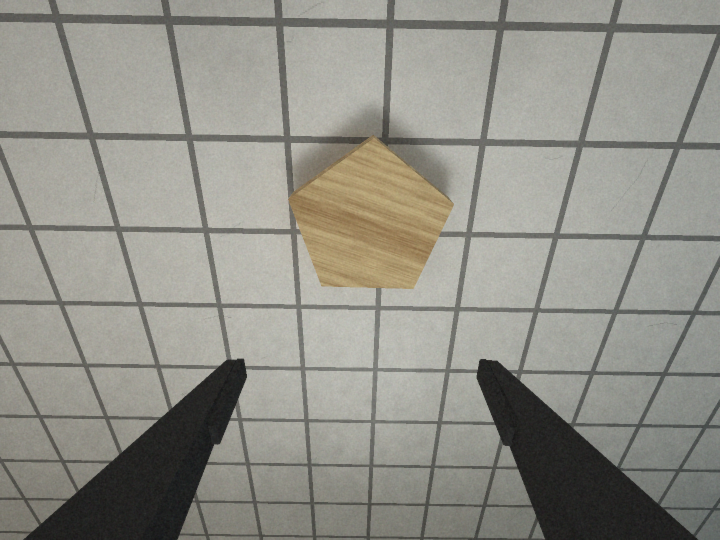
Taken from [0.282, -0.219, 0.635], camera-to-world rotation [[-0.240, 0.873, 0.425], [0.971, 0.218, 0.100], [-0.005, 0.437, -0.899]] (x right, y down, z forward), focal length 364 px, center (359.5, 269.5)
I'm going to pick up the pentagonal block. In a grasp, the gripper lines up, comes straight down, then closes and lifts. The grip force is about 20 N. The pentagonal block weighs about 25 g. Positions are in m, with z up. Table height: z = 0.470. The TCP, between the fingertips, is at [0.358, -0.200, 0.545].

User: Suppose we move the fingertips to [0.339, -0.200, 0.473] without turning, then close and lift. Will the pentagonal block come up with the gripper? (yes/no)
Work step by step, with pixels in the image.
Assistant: Open fingertips: [295, 234] and [450, 235]
Their height above the table: 0.003 m
Way in: clear.
The fingers overlap it by 0.010 m from their tips.
Width at the pads: 0.060 m
Once gripped, the pads press on it about 20° from head-on.
Weight: about 25 g
Center of mass: [369, 222], 0.007 m horizontally from the middle of where it's gripped
The pads can hold that.
Answer: yes

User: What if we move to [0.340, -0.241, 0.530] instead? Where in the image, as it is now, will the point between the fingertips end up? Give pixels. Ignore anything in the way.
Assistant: [253, 268]

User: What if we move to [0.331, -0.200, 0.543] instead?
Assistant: [384, 292]
